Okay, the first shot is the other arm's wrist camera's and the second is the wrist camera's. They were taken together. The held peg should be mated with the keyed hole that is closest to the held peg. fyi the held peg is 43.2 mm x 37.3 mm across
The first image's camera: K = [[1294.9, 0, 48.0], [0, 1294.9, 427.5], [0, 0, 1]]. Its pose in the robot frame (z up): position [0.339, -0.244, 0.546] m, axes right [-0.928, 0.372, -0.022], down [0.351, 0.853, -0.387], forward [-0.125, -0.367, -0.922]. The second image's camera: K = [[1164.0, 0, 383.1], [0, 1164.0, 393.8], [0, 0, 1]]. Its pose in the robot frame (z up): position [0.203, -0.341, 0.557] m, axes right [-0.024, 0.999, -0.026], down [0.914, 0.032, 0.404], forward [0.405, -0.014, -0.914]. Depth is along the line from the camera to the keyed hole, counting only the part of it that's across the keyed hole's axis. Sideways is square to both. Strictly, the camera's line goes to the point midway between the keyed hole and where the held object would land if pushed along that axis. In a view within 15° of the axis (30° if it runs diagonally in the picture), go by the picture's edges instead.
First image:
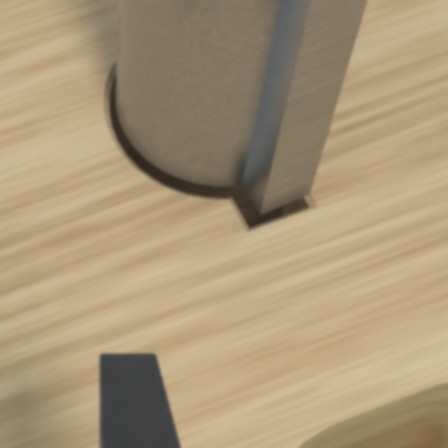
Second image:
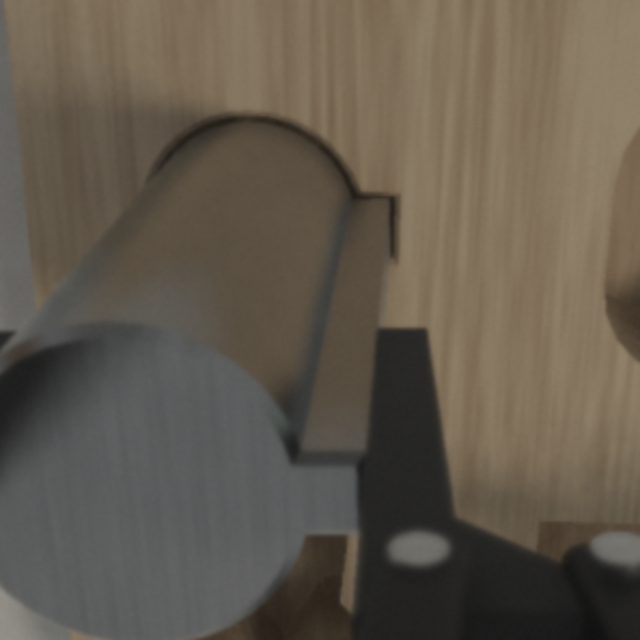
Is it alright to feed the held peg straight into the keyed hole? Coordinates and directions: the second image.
No. Twist the held peg 2° clockwise, as seen from its tail end. Then guide it straight in.
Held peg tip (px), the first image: (218, 101)
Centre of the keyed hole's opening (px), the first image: (217, 102)
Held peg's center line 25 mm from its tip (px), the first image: (234, 6)
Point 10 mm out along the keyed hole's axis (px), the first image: (223, 66)
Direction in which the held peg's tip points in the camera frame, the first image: [0.02, 0.39, 0.92]
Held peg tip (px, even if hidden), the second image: (253, 224)
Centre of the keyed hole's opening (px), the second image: (253, 225)
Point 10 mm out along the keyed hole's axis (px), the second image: (245, 241)
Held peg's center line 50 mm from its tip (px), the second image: (208, 320)
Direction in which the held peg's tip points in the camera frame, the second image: [0.03, -0.40, 0.91]
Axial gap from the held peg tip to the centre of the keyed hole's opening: 0.0 cm
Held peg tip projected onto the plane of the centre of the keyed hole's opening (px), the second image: (253, 224)
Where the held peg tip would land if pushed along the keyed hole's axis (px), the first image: (218, 102)
